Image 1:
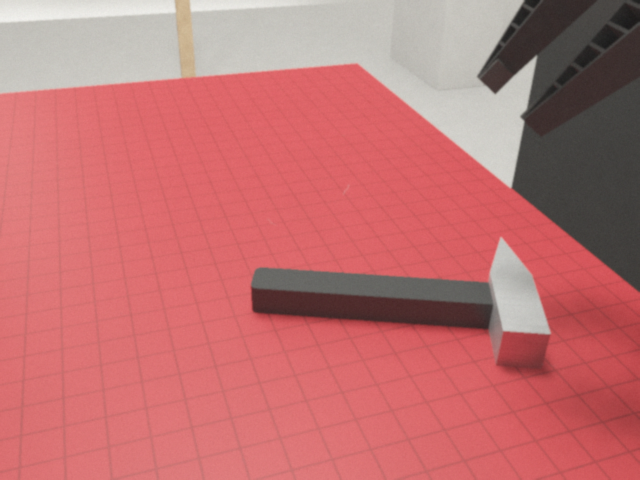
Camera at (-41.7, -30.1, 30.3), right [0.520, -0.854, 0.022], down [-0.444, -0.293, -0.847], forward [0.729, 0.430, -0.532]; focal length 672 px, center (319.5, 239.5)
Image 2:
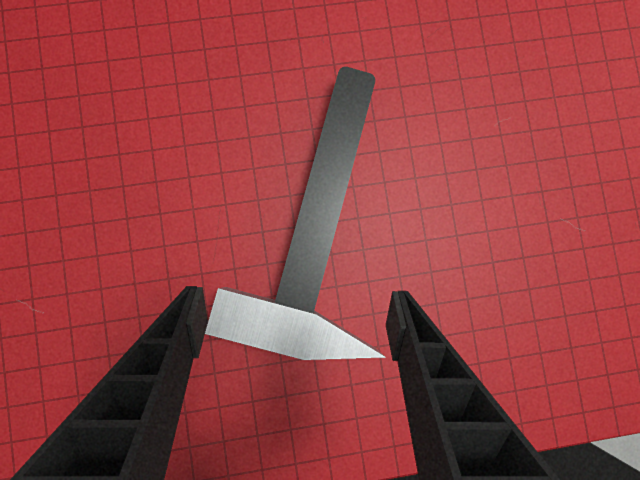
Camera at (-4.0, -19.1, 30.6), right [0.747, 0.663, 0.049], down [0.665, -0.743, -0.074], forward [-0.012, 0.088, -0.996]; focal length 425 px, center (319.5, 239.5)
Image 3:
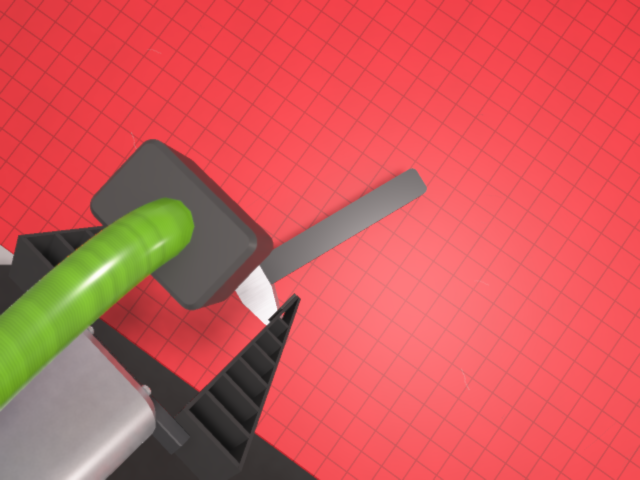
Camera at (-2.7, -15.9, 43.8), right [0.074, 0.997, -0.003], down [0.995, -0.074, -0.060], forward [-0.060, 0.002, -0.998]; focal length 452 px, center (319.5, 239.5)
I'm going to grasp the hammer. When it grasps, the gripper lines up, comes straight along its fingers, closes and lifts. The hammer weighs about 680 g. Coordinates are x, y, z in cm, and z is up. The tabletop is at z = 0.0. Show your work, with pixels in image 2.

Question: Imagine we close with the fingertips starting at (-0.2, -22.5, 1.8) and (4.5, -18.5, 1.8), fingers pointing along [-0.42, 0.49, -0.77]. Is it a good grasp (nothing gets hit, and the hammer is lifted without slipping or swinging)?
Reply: Open fingertips: (307, 346) and (399, 347)
Their height above the table: 1.8 cm
Way in: a finger hits the hammer at (304, 359).
Answer: No
